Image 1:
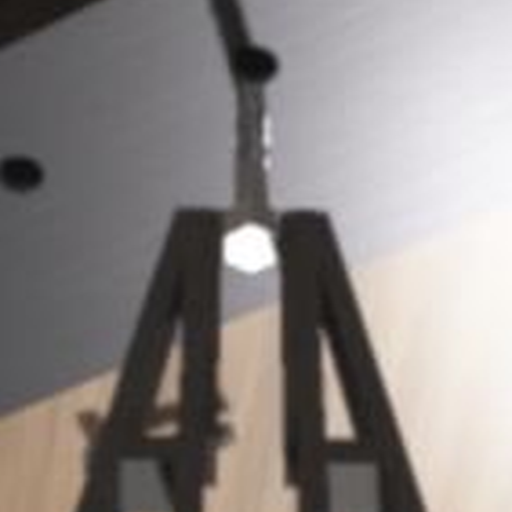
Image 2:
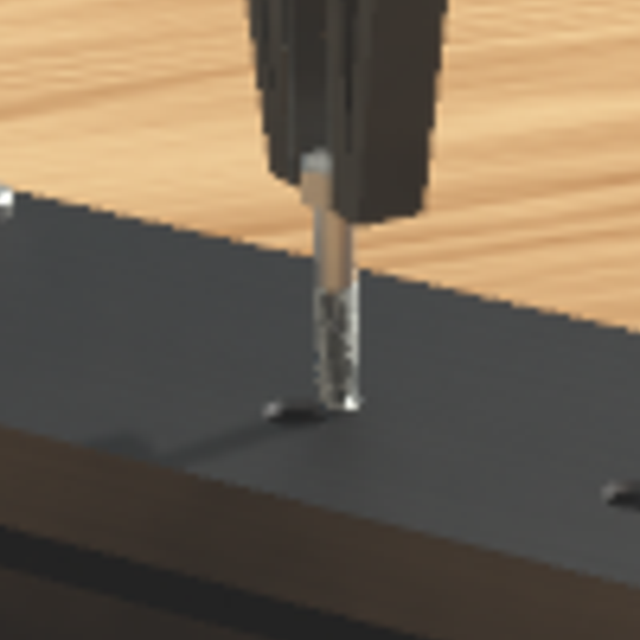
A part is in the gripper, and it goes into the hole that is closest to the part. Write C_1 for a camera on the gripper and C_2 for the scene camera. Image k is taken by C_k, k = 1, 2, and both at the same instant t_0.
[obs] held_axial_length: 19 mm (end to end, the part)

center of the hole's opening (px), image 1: (253, 65)
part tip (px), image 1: (251, 95)
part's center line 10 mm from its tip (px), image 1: (251, 172)
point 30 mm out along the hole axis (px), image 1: (246, 343)
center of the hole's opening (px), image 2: (297, 413)
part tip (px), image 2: (339, 403)
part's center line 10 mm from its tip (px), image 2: (336, 273)
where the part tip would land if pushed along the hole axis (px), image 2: (339, 406)
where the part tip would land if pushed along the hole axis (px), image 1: (251, 93)
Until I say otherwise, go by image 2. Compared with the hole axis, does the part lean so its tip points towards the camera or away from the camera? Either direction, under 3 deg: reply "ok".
ok
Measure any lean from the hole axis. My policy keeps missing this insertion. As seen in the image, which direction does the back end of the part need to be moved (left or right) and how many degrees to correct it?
Right, 3.0 degrees
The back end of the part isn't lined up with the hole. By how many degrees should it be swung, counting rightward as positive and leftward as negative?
+3.0°
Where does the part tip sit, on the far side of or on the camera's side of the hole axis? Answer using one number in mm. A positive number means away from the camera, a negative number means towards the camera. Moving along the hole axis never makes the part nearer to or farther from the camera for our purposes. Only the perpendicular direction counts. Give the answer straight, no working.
1.5
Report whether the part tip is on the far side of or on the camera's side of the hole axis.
far side
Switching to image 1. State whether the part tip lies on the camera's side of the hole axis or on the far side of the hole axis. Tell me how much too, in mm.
3.3 mm to the far side
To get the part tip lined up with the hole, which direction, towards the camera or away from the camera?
towards
